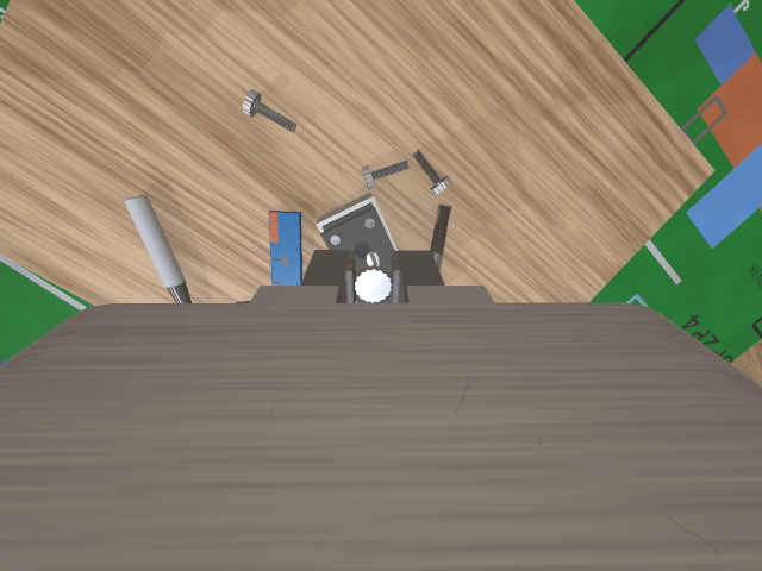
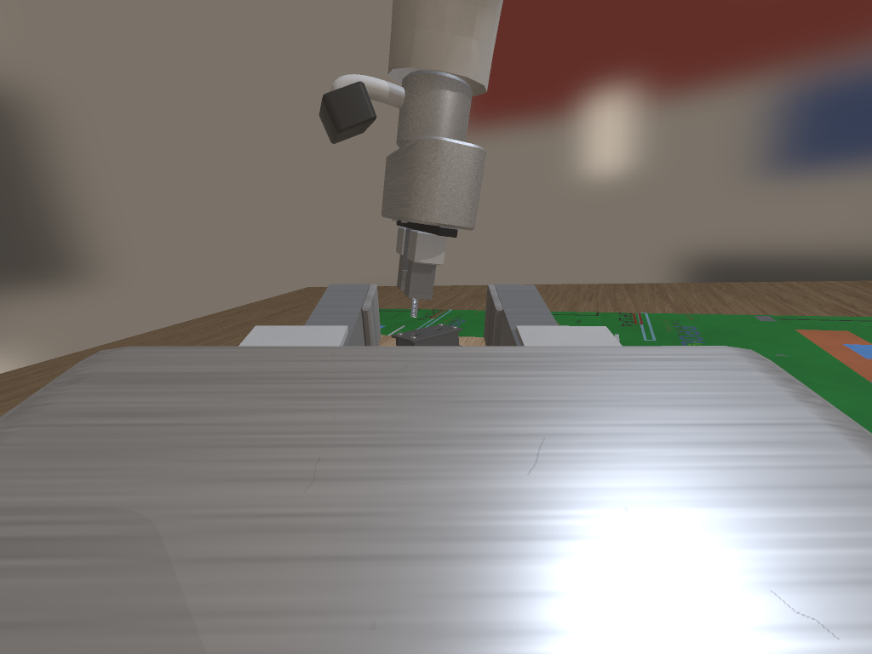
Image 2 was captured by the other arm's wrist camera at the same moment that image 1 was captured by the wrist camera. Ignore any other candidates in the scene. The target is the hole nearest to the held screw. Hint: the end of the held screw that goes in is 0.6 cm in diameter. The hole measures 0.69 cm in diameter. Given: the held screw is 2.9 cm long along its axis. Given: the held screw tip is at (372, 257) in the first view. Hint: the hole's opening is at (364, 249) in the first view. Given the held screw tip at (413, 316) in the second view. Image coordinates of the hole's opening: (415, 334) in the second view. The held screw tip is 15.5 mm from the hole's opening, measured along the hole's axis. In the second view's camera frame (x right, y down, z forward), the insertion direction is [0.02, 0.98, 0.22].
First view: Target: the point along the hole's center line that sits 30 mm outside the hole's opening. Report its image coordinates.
(369, 268)

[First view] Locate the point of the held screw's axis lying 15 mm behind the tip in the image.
(372, 271)

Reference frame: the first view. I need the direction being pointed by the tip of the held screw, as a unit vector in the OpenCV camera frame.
[-0.03, -0.46, 0.89]

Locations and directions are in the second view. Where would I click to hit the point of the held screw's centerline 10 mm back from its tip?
(414, 305)

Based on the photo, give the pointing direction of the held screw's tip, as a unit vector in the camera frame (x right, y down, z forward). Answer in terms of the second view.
[-0.10, 0.96, 0.27]

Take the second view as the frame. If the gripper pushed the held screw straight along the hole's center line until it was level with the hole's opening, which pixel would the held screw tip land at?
(414, 333)

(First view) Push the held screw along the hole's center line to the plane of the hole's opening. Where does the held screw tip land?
(369, 248)

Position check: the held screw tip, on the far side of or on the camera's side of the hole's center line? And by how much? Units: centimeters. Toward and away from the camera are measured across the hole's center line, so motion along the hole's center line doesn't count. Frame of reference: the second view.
0.27 cm to the far side

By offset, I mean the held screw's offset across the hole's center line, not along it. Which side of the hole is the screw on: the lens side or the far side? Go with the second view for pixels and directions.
the far side

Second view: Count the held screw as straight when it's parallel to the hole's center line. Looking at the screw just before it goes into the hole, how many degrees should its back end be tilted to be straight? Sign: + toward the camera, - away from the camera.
-4°

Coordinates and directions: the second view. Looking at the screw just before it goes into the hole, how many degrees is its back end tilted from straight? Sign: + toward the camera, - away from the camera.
+4°

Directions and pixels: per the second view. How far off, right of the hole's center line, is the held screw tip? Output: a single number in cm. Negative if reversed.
-0.09

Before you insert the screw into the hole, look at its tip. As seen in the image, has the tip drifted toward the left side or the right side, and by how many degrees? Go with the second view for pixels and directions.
The left side, 7 degrees

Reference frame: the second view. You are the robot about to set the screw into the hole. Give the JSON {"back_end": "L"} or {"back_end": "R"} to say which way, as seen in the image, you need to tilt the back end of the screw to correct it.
{"back_end": "L"}
